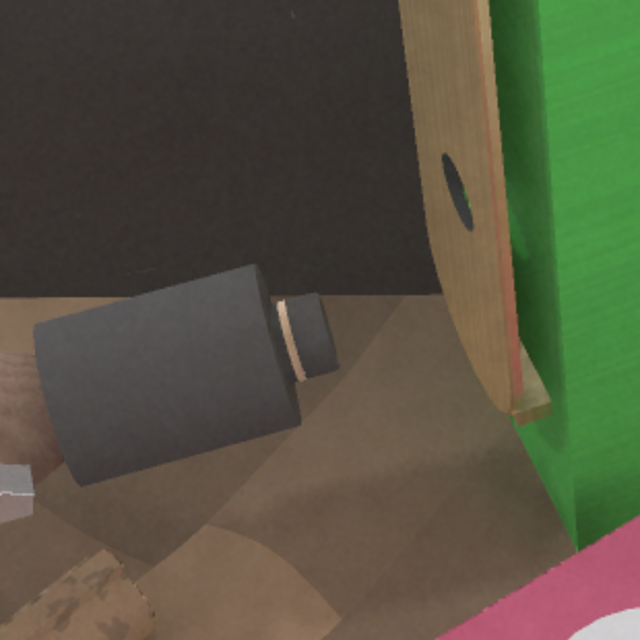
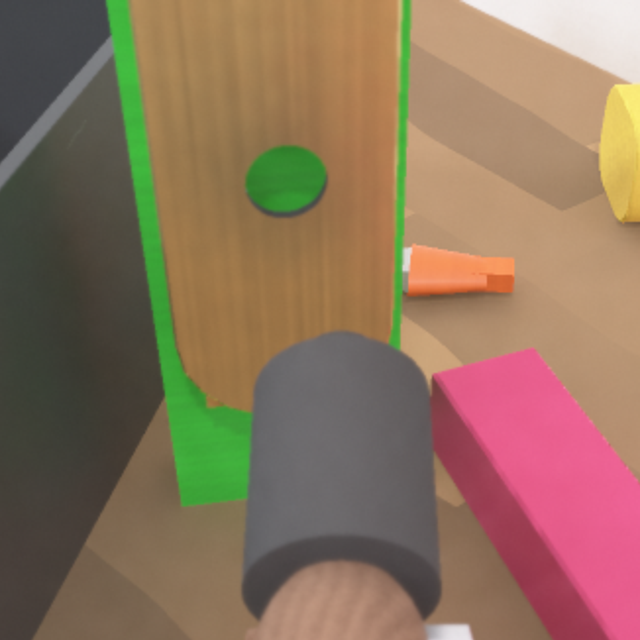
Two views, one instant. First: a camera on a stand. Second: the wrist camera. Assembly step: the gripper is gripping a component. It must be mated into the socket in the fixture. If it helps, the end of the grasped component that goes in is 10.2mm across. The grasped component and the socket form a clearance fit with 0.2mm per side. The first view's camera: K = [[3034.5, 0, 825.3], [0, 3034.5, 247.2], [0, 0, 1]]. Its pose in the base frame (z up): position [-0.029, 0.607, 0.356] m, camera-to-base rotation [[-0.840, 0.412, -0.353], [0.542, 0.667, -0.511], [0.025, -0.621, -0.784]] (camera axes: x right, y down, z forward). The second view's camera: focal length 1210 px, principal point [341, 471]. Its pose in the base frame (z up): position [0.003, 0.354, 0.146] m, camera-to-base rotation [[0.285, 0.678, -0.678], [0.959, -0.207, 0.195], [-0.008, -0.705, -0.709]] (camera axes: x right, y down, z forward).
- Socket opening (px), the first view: [457, 192]
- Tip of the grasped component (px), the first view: [329, 330]
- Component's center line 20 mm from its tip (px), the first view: [172, 373]
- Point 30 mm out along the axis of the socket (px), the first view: [226, 271]
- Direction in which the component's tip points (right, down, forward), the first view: [0.96, -0.27, 0.11]
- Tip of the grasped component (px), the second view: [341, 359]
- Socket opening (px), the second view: [286, 182]
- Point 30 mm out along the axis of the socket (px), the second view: [322, 329]
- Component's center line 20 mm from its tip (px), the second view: [341, 486]
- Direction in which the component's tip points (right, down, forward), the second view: [0.00, -0.78, 0.63]
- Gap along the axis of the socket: 19.7 mm
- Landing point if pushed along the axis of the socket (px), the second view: [317, 266]
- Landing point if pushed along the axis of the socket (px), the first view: [475, 279]
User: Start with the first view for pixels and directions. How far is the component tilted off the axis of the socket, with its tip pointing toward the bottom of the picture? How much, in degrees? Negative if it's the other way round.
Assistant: +4
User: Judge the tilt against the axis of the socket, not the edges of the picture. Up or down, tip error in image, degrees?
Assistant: Down 4°
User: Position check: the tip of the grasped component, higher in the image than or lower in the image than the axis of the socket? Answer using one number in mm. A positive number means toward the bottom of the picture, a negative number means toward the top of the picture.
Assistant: +11.1
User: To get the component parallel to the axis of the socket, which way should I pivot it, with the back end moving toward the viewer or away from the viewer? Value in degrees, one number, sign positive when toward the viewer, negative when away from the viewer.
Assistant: +10
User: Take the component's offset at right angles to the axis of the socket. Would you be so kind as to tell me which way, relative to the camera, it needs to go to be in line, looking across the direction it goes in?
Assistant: Toward the camera
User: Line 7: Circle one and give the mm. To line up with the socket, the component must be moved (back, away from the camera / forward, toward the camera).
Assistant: Forward, toward the camera, 8.2 mm
